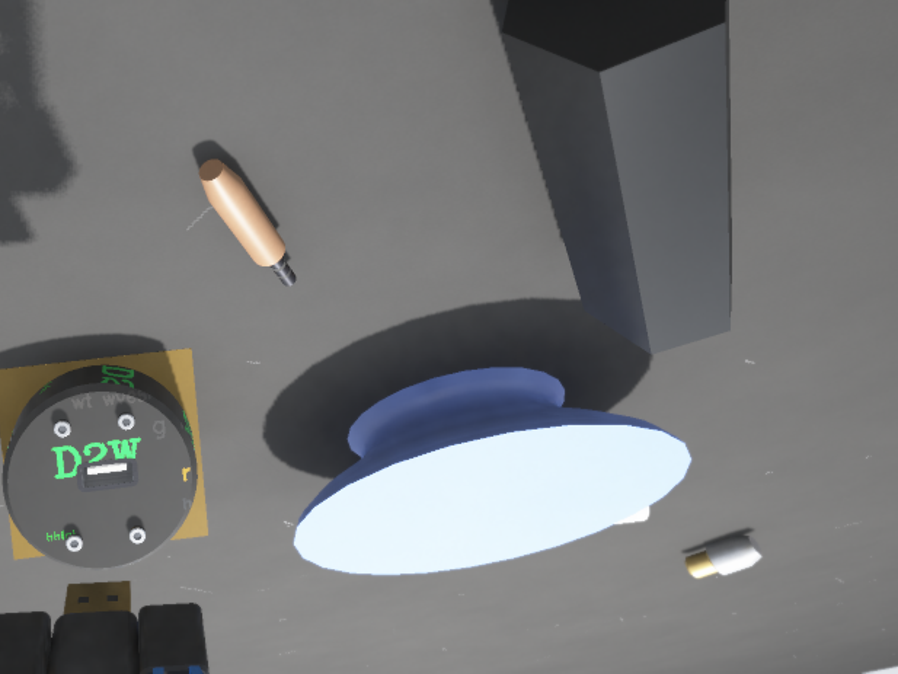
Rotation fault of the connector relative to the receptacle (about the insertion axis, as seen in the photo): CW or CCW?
CW
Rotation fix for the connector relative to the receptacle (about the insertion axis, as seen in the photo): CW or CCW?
CCW
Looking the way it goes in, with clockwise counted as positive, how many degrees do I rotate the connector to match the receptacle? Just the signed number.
-4
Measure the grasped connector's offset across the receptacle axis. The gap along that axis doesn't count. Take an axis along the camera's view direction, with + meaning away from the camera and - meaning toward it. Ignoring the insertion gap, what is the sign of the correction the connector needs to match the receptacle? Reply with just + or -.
+
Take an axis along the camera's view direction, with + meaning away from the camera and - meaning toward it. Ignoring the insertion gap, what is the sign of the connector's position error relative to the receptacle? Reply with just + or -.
-
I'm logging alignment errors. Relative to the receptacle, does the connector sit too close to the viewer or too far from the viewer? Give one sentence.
It sits too close to the viewer.
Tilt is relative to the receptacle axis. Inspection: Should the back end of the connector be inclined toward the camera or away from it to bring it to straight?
The back end should be inclined 5° away from the camera.
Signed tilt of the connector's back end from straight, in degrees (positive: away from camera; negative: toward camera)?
-5°
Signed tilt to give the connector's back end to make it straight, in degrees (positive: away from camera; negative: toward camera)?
+5°
